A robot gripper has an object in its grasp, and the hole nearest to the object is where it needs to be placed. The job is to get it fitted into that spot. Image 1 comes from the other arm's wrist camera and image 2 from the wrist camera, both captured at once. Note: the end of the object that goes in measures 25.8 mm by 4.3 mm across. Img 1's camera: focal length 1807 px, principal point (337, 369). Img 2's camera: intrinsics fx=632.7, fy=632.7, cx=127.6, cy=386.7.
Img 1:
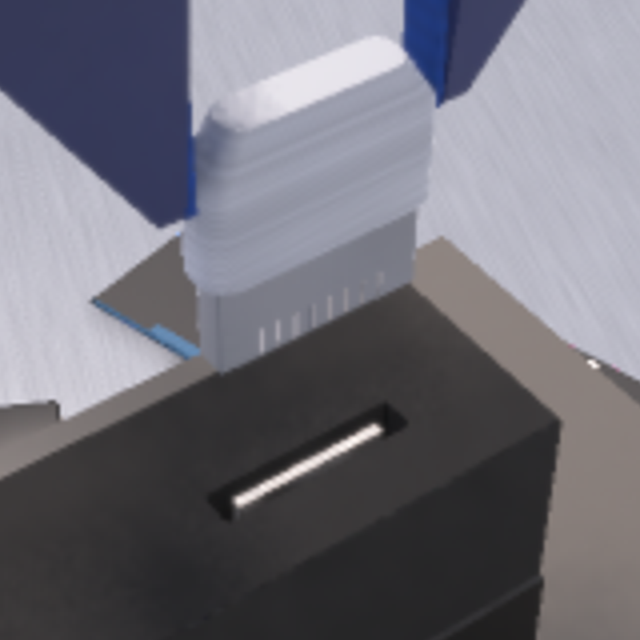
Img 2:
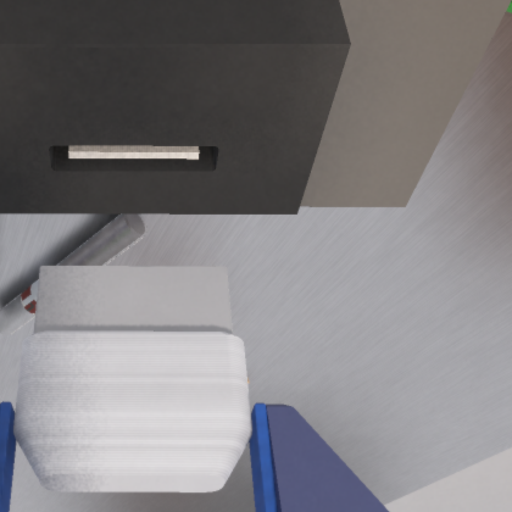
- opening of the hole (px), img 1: (309, 459)
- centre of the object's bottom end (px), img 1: (309, 316)
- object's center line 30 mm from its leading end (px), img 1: (309, 90)
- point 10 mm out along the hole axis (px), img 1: (309, 401)
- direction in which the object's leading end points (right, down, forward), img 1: [-0.01, 0.71, 0.71]
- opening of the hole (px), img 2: (133, 158)
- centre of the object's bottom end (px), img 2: (133, 274)
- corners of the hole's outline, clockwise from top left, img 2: (48, 145), (219, 146), (215, 171), (51, 171)
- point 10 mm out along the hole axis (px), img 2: (133, 205)
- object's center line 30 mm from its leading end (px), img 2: (132, 475)
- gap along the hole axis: 23.3 mm
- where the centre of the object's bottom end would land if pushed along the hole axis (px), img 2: (133, 159)
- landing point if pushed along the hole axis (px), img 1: (309, 460)
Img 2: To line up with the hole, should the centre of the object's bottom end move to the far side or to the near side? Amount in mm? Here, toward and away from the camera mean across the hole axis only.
0.0 mm
